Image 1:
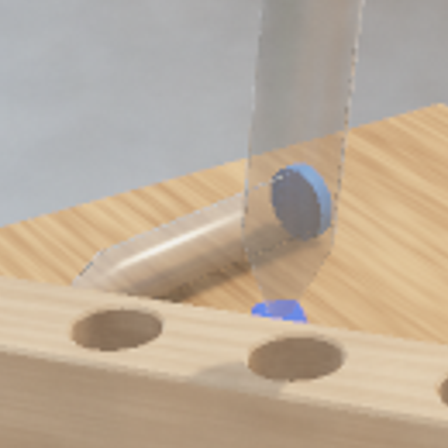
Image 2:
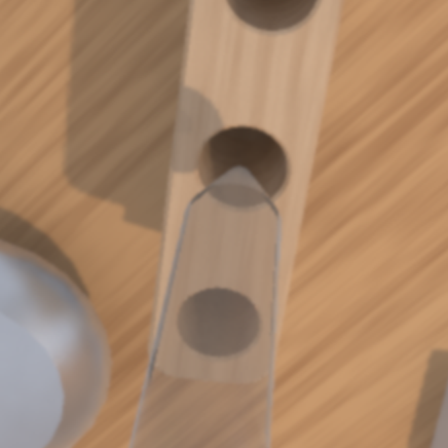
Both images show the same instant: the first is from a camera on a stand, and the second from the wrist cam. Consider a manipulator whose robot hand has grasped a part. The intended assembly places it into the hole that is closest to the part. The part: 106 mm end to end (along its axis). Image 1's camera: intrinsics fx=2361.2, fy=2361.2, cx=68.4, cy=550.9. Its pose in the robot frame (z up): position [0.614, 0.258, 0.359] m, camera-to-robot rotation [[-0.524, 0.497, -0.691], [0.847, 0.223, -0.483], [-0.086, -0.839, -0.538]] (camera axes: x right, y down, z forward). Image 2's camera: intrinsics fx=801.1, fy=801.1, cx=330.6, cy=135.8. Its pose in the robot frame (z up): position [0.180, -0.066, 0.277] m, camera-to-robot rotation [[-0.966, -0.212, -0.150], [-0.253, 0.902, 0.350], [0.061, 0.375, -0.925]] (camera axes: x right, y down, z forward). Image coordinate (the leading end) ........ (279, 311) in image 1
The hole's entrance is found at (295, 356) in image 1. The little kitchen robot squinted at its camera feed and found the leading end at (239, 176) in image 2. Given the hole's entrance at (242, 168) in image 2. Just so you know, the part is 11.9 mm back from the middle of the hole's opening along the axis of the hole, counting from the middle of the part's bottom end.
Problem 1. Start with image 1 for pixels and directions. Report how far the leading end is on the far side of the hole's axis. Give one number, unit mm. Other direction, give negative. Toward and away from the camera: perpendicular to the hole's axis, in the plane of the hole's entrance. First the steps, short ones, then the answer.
Image 1: leading end at (279, 311), hole at (295, 356)
Image 2: leading end at (239, 176), hole at (242, 168)
Let g be the gap along the axis, d the offset away from image 1's camera, and s the offset to the right in image 1
s ≈ -3.4 mm
In image 1 it looks 10.7 mm out along the axis: 0.88 g + 0.47 d = 10.7
In image 2 it looks -0.6 mm across the axis (right is positive): 0.93 d + 0.36 s = -0.6
Solving: g = 11.8 mm, d = 0.7 mm
=> 0.7
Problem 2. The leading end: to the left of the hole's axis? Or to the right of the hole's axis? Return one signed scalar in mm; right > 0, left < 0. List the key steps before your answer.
Leading end at (279, 311), hole at (295, 356)
Gap along the axis ≈ 11.9 mm
Pushed straight in, it lands at (281, 355)
Its miss has a component of 14.1 px left
Scale that way ≈ 4.17 px/mm
Offset = 14.1 / 4.17 = 3.4 mm
=> -3.4
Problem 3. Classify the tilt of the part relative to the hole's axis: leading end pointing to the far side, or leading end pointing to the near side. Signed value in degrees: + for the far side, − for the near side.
4
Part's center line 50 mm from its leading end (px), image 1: (299, 121)
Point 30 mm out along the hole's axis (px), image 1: (291, 243)
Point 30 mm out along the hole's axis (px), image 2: (237, 224)
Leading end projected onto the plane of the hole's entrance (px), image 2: (241, 156)
